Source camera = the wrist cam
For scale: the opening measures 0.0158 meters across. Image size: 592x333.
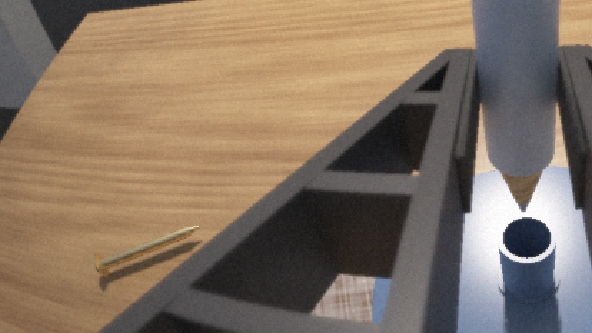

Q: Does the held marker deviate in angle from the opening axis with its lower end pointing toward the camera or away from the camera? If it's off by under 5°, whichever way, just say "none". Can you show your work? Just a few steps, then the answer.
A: If it were straight, the held marker would be seen about 31° from end-on
It's seen about 31° from end-on
Its rear end leans 31 - 31 = 0°
Answer: none

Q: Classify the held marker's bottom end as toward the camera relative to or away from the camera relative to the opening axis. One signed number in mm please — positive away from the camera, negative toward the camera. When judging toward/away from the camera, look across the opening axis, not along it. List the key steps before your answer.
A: Lower end at (523, 210), opening at (526, 237)
Gap along the axis ≈ 31.9 mm
Pushed straight in, it lands at (525, 260)
Its miss has a component of 23.1 px toward the camera
Scale that way ≈ 2.68 px/mm
Offset = 23.1 / 2.68 = 8.6 mm
Answer: -8.6

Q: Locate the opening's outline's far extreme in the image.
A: (526, 217)

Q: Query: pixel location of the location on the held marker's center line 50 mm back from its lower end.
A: (517, 73)

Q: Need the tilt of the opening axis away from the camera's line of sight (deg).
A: 28°

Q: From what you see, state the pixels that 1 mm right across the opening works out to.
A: 3.1

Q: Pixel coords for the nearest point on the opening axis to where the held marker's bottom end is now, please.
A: (524, 184)
